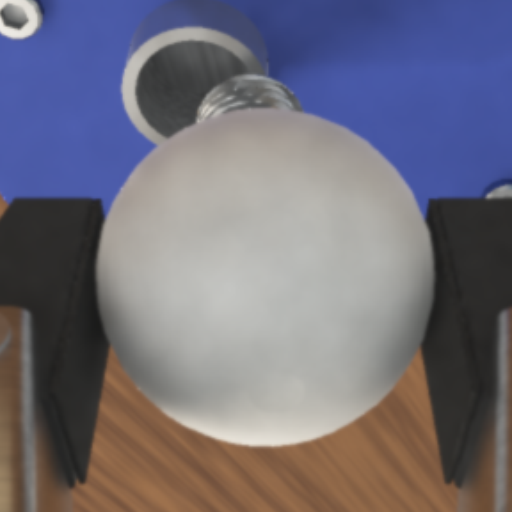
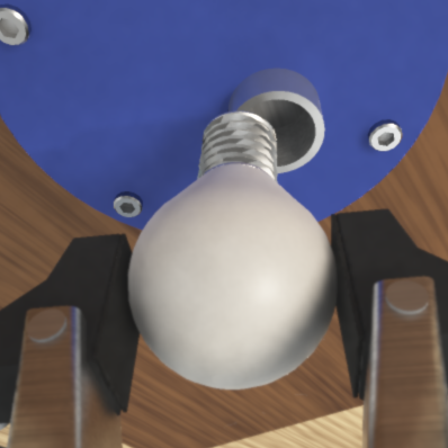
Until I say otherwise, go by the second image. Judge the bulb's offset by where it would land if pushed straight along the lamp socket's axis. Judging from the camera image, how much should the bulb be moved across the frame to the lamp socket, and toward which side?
7 mm toward the right

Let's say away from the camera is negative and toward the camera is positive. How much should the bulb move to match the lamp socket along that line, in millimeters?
-2 mm

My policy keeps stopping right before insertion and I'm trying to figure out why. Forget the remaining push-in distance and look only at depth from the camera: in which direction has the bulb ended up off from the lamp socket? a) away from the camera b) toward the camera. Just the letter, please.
b

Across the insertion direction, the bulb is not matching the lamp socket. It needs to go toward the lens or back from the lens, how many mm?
Back from the lens, 2 mm.

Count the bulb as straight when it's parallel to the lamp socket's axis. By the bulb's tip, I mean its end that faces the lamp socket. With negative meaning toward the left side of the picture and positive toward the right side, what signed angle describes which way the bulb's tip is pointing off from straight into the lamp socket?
+2°

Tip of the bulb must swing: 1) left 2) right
1

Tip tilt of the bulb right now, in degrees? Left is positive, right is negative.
-2°

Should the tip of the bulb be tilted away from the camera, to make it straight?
Yes

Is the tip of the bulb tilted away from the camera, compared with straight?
No
